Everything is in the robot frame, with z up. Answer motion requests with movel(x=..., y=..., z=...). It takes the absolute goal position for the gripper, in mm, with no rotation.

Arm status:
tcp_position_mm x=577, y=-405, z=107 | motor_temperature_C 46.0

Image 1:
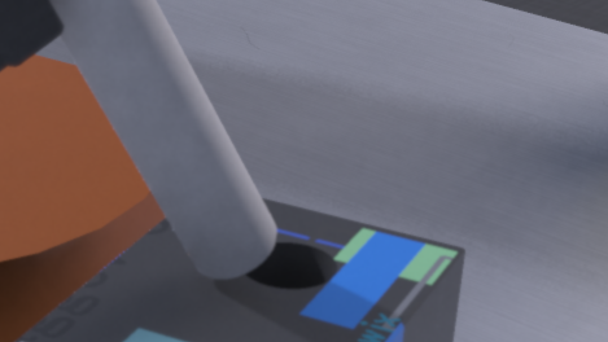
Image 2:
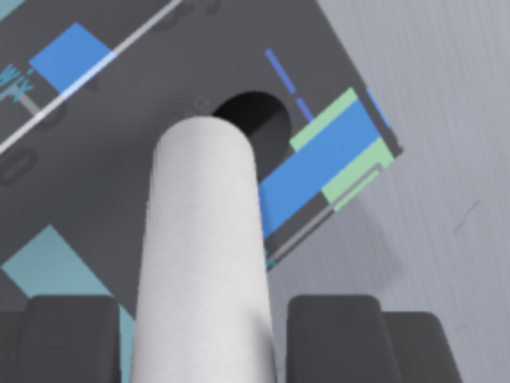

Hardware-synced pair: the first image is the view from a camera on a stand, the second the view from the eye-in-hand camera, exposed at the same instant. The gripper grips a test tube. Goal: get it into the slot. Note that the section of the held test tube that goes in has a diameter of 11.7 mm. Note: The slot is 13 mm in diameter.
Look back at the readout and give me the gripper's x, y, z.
x=577, y=-405, z=107

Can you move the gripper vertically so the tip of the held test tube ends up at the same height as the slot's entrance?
movel(x=577, y=-405, z=103)
